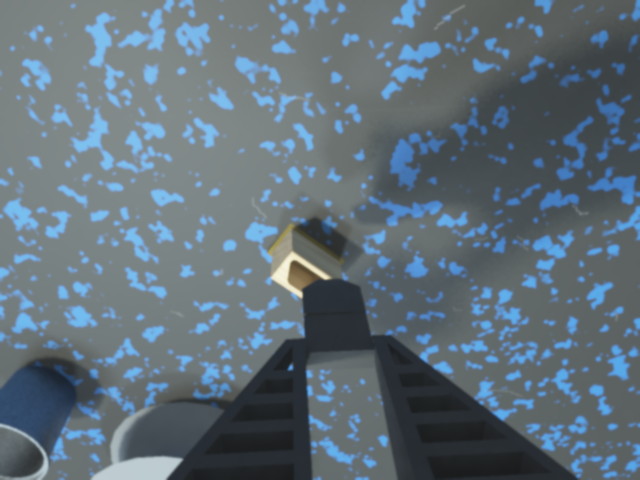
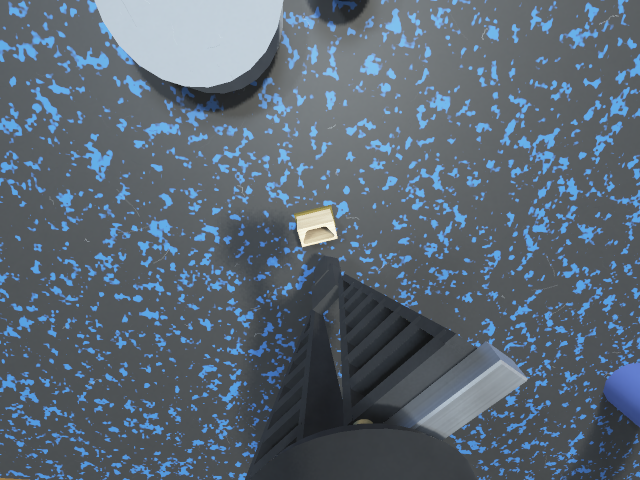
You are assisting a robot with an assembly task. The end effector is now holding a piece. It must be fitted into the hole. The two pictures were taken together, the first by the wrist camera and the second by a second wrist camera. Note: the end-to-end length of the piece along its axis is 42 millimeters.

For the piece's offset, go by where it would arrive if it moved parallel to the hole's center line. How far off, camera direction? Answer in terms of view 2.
9.7 mm too far from the camera.
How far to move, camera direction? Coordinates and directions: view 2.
9.7 mm toward the camera.
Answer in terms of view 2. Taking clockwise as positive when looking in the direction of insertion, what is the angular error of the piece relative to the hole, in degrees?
-39°
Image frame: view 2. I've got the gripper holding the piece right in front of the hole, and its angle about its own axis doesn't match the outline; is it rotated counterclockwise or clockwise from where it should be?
It's rotated 39° counterclockwise from where it should be.
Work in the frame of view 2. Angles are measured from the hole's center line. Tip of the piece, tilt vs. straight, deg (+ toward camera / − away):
-2°
